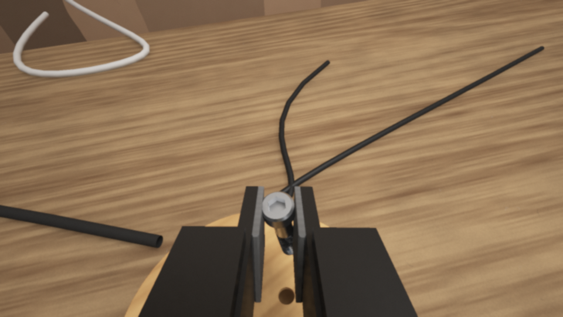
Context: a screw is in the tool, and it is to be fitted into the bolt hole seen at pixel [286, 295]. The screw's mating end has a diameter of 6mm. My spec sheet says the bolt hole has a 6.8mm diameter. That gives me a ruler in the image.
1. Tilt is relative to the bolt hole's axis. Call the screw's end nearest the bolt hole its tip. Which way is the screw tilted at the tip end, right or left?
Right

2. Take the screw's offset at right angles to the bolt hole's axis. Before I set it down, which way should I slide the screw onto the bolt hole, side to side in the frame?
Left

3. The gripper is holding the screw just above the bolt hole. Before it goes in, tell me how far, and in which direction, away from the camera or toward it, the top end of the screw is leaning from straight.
3 degrees, toward the camera

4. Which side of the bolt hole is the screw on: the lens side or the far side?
the far side
